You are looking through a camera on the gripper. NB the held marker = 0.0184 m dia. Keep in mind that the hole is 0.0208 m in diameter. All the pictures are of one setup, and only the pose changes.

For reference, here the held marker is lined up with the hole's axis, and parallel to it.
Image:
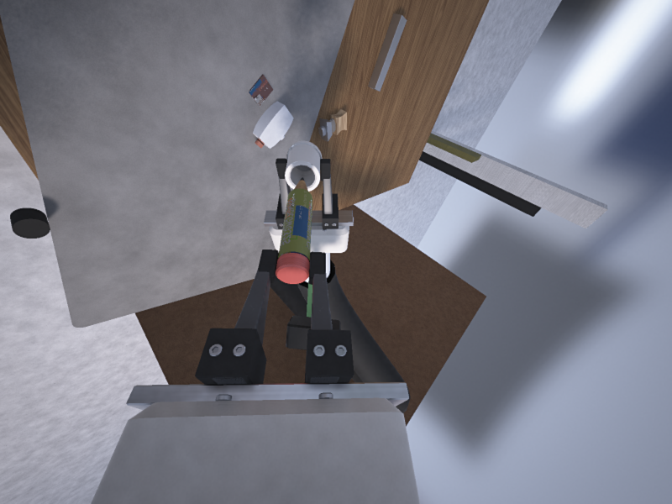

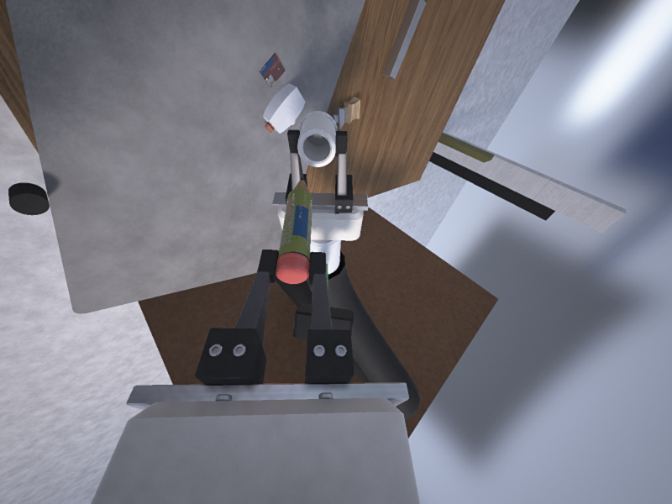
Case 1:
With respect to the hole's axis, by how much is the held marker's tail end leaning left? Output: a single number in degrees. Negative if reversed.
-2.0

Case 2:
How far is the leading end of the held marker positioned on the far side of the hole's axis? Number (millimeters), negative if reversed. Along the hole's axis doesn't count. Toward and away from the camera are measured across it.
+26
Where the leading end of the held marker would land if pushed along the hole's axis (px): [302, 177]
